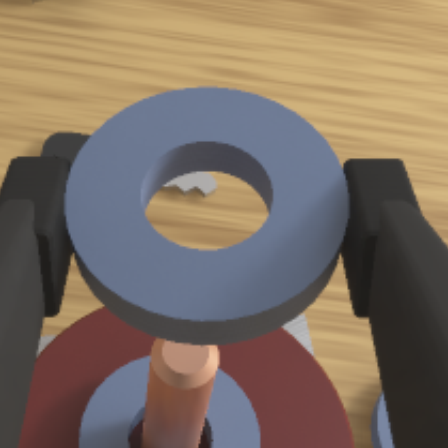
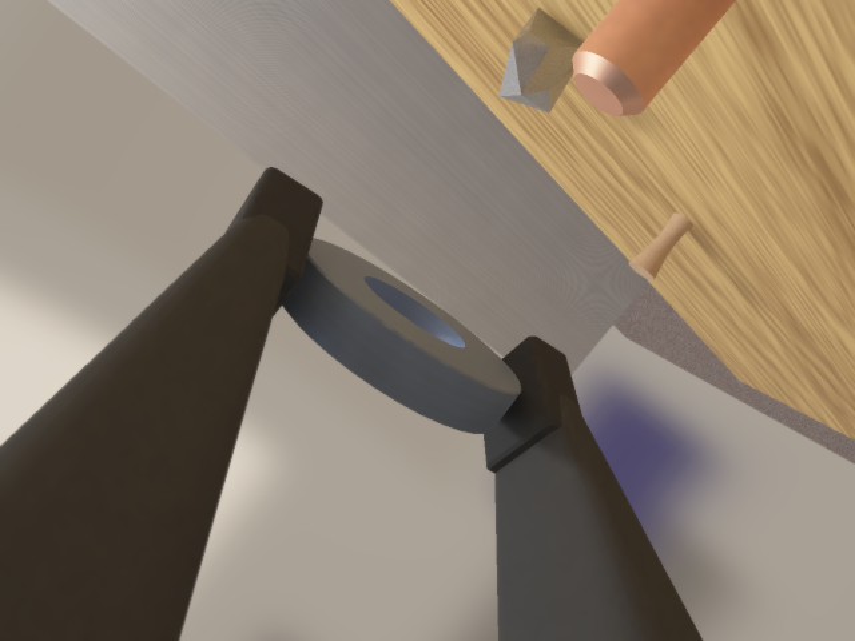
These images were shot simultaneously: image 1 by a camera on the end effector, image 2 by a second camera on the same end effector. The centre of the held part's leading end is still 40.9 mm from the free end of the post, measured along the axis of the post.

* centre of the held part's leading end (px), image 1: (206, 222)
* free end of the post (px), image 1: (185, 351)
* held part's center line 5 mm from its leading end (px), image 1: (206, 202)
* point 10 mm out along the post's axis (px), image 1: (190, 326)
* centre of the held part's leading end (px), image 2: (415, 311)
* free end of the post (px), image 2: (598, 95)
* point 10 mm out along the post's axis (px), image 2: (551, 151)
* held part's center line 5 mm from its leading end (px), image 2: (397, 337)
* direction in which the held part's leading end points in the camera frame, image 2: [0.56, -0.81, -0.16]
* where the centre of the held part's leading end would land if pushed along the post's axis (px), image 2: (593, 95)
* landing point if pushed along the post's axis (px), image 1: (185, 344)
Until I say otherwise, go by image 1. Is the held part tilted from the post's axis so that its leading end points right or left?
right
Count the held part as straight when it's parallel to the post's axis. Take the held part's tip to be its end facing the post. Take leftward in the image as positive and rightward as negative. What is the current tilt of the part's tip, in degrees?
-5.3°
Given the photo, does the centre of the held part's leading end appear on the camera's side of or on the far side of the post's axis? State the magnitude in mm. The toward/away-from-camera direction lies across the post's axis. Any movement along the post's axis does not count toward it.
far side, 1.4 mm
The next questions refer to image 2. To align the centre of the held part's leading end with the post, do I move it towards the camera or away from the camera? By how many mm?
towards, 1.3 mm
